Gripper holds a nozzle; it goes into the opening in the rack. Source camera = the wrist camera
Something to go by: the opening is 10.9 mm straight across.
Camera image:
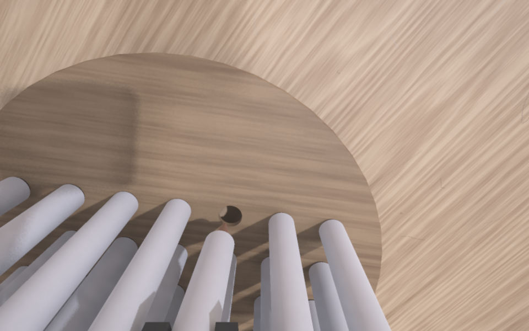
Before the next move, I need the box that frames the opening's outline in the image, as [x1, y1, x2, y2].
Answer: [218, 205, 242, 226]

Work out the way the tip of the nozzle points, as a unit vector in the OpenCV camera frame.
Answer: [0.00, -0.26, 0.97]

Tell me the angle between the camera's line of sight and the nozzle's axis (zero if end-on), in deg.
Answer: 26

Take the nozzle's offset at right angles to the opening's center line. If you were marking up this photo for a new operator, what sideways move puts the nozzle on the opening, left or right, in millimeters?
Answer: Right, 2 mm

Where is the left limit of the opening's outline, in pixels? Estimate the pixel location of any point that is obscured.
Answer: [218, 213]

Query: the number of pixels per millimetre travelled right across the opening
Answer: 2.2

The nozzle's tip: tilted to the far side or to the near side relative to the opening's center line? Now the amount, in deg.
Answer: 5 deg to the far side

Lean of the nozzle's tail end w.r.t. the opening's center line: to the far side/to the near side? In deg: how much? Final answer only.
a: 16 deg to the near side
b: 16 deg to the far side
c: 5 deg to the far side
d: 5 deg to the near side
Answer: d

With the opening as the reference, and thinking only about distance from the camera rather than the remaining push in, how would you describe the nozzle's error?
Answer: Further from the camera than the target

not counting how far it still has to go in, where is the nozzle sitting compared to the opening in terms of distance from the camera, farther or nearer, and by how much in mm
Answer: farther, 3 mm

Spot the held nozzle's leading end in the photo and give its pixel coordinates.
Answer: [224, 224]

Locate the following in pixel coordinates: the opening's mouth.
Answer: [230, 216]

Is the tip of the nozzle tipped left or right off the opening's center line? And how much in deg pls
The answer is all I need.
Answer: 1 deg right

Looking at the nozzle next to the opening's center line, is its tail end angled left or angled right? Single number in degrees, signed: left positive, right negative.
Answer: 1

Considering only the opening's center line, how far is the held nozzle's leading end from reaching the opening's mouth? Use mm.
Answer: 3 mm

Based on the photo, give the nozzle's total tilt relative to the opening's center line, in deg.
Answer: 5
